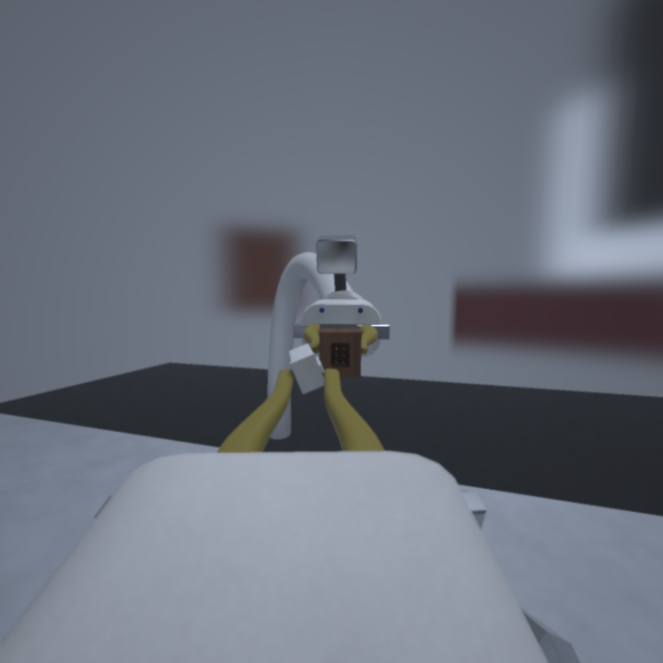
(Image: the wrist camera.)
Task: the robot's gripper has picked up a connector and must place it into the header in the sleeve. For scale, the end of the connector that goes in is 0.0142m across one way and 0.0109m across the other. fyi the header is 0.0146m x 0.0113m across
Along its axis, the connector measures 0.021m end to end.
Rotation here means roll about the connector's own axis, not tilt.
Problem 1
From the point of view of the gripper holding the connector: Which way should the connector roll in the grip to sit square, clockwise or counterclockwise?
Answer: clockwise
